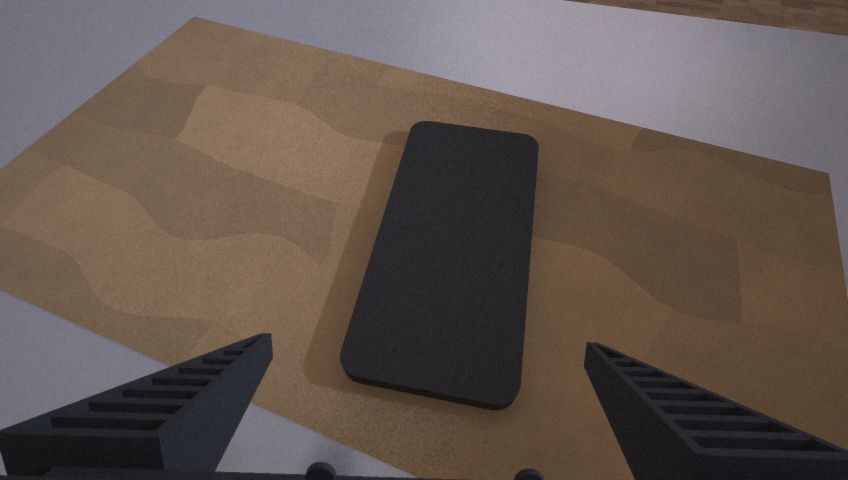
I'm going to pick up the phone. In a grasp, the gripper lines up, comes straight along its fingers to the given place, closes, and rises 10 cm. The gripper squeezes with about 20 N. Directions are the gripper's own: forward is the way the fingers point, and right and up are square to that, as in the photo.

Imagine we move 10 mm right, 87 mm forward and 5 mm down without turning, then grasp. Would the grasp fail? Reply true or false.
false

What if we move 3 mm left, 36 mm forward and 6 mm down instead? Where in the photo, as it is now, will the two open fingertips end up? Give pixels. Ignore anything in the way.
(299, 310) and (544, 317)

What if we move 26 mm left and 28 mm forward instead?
(226, 305) and (486, 312)
